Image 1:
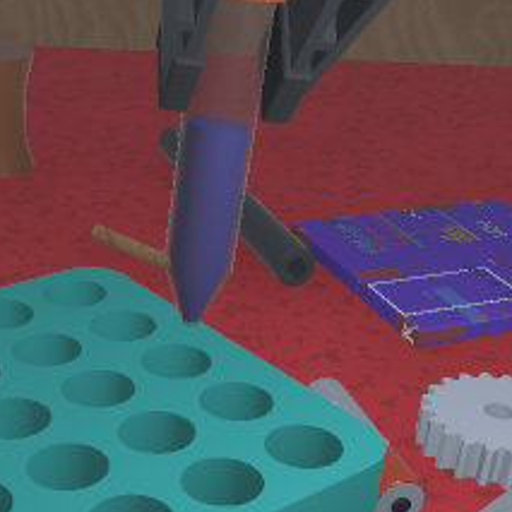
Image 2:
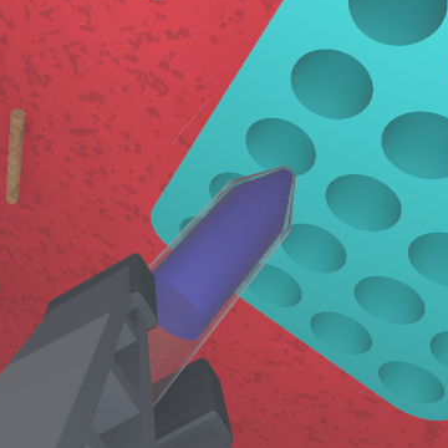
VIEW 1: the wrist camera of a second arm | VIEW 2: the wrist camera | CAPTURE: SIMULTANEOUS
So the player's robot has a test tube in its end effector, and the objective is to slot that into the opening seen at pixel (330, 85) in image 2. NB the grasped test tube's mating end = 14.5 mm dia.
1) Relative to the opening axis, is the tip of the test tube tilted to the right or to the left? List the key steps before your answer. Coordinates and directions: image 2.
Tip at x=287, y=173
30 mm back along its center line: x=207, y=266
If it were straight, that would be at x=228, y=281
The difference has a component of 25.6 px to the left
At about 5.99 px/mm, that's 25.6 / 5.99 = 4.3 mm
Its back end leans asin(4.3 / 30) = 8° that way, so its tip points to the right
Final answer: Right

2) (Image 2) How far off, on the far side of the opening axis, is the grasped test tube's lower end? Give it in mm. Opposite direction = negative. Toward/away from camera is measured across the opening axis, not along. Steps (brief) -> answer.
Image 2: tip at x=287, y=173, opening at x=330, y=85
Image 1: tip at x=189, y=323, opening at x=236, y=400
Let g be the gap along the axis, d the offset away from image 2's camera, and s the offset to the right in image 2
s ≈ 1.0 mm
In image 2 it looks 19.2 mm out along the axis: 0.58 g + 0.81 d - 0.01 s = 19.2
In image 1 it looks 16.0 mm out along the axis: 0.86 g + 0.33 d - 0.39 s = 16.0
Solving: g = 13.7 mm, d = 13.9 mm
Final answer: 13.9

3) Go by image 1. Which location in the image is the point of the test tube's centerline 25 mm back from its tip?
x=206, y=207

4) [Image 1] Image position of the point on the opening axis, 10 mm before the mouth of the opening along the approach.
x=239, y=360

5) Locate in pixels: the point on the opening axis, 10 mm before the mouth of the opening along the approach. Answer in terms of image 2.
x=315, y=112

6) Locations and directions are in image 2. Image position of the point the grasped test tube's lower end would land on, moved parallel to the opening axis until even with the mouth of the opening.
x=309, y=133

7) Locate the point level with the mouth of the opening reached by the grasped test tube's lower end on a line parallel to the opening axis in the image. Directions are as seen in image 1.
x=187, y=379
